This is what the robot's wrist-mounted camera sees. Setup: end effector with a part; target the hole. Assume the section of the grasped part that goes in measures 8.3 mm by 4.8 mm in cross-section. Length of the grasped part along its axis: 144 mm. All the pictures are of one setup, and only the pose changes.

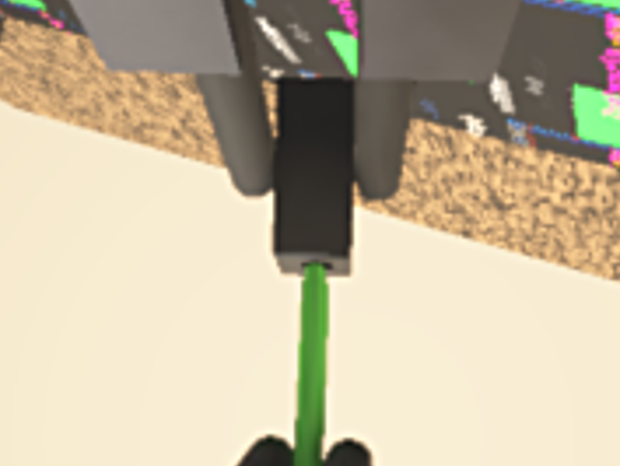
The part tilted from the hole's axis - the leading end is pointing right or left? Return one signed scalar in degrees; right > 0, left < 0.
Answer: 0.8
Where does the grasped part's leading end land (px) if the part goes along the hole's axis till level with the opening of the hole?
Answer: (316, 264)
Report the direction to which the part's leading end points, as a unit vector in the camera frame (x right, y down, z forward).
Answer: [0.03, -0.97, 0.24]

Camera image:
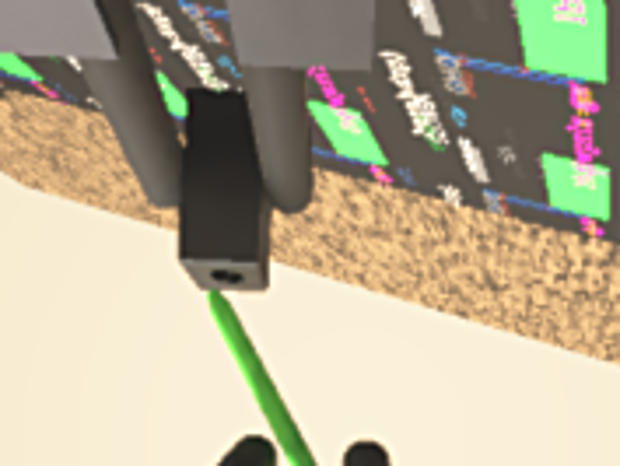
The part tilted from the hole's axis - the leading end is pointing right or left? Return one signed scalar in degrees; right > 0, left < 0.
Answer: -27.3
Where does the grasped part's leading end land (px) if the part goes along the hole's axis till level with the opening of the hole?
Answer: (214, 279)
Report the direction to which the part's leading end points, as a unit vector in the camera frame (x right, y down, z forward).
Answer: [-0.47, -0.83, 0.29]

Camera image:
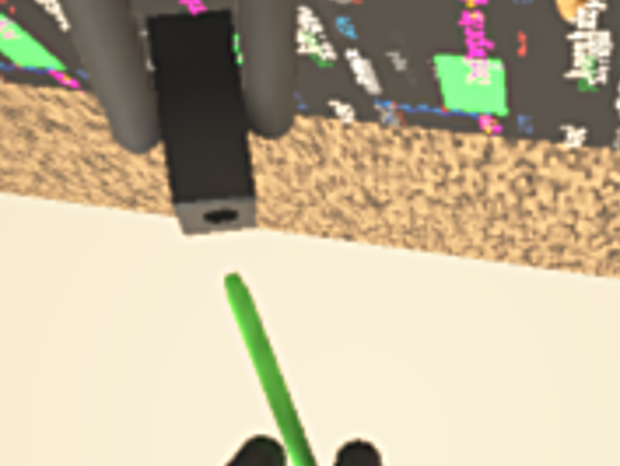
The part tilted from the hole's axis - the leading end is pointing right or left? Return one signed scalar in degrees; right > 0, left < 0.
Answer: -13.8
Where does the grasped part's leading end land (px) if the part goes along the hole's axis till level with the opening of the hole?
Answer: (220, 206)
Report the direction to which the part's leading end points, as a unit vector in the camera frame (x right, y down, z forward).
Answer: [-0.35, -0.92, -0.17]

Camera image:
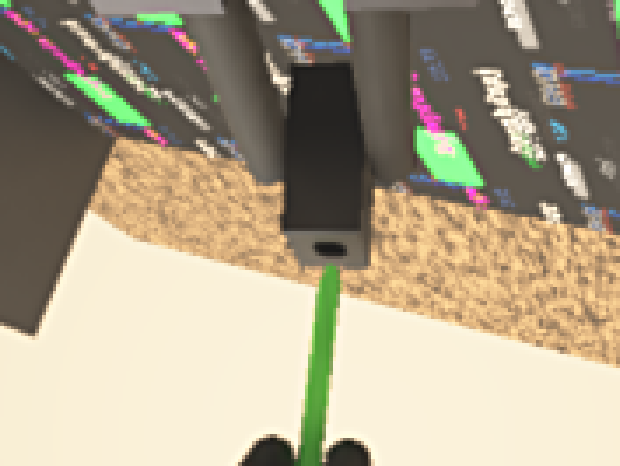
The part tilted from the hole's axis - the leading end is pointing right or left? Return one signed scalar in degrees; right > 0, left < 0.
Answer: 3.3
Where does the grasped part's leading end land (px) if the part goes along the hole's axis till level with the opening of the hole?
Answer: (331, 253)
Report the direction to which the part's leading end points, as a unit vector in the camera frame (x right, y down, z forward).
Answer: [0.09, -0.96, 0.26]

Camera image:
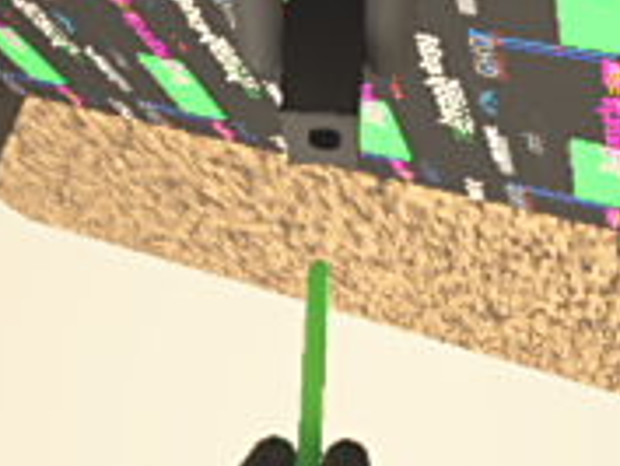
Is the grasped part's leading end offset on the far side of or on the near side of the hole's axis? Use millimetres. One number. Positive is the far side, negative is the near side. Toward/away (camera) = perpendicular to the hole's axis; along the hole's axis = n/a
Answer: 0
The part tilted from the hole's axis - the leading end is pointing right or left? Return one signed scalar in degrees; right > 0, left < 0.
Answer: 0.0
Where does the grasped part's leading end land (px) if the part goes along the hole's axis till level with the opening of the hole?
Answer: (325, 139)
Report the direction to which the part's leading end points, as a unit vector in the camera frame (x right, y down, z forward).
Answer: [0.04, -0.99, 0.11]

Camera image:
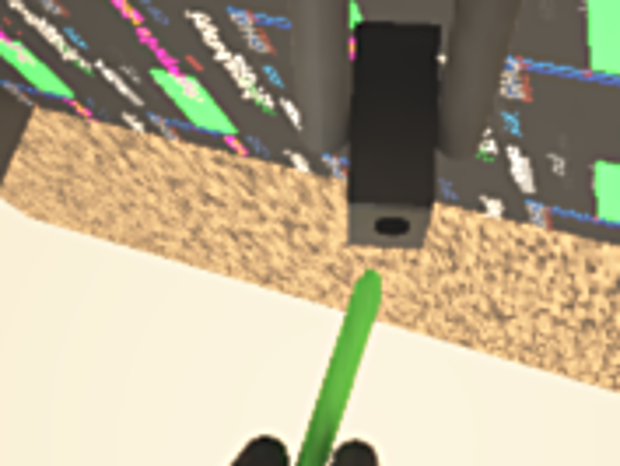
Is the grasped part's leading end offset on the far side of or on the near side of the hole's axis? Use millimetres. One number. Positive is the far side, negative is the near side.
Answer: 12
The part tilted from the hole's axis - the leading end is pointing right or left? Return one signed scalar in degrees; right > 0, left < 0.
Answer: 15.1
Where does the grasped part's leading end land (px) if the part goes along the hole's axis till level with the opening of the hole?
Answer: (375, 246)
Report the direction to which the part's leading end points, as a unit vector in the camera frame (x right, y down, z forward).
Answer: [0.30, -0.94, 0.16]

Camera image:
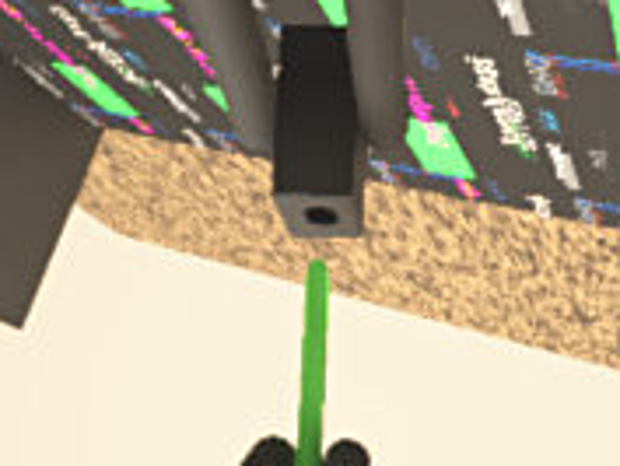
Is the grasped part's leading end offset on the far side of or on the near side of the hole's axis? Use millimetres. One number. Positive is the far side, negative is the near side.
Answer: 0
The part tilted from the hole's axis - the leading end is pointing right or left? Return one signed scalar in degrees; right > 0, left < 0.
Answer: -0.1
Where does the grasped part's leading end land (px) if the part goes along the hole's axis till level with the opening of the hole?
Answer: (321, 216)
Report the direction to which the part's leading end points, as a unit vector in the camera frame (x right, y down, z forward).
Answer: [0.04, -0.99, 0.11]

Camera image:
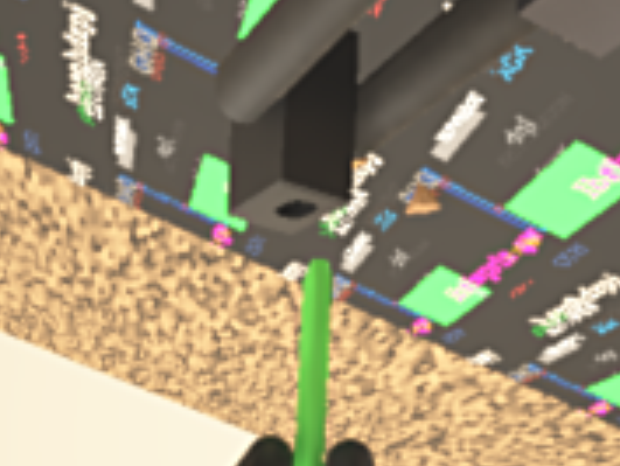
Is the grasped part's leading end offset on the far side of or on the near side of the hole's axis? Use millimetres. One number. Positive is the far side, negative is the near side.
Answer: 3
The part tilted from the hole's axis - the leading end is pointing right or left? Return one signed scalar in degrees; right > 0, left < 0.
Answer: 0.0
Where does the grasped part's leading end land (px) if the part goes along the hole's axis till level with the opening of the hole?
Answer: (321, 217)
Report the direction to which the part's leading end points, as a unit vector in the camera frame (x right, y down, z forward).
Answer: [0.04, -0.99, 0.11]
